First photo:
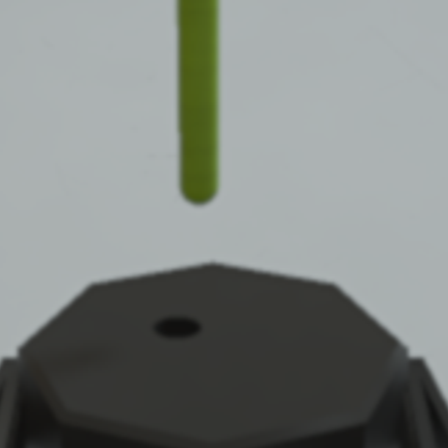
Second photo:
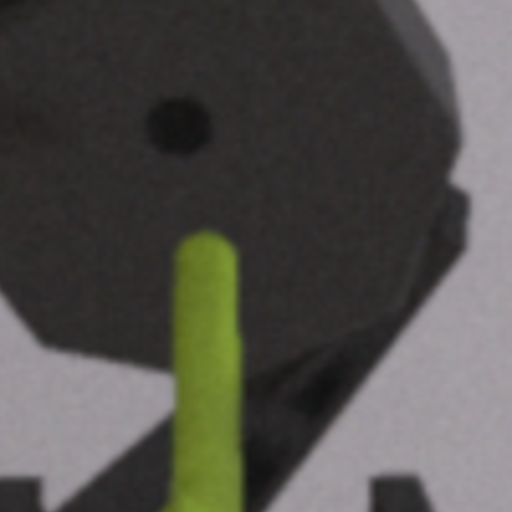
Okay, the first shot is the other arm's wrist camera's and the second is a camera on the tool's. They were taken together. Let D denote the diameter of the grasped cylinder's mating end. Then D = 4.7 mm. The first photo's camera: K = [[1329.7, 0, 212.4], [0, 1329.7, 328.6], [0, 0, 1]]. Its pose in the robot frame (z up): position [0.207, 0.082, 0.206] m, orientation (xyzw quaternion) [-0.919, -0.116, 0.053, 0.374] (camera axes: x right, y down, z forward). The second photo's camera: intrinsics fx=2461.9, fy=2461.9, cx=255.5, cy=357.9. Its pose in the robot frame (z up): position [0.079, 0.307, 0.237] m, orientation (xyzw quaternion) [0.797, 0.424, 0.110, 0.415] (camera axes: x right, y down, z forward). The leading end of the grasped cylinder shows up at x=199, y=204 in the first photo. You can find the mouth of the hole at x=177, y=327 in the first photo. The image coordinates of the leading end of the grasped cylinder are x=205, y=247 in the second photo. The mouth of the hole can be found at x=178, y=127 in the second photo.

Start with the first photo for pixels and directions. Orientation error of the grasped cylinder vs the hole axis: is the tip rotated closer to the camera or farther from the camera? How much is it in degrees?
0 degrees
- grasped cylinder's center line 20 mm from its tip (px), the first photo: x=198, y=32
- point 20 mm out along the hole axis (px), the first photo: x=175, y=171
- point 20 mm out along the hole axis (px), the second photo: x=177, y=258
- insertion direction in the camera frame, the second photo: [-0.02, -0.59, 0.81]
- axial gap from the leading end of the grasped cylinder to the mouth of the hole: 16 mm
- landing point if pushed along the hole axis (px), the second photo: x=204, y=143
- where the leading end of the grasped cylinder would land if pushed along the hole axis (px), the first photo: x=199, y=327
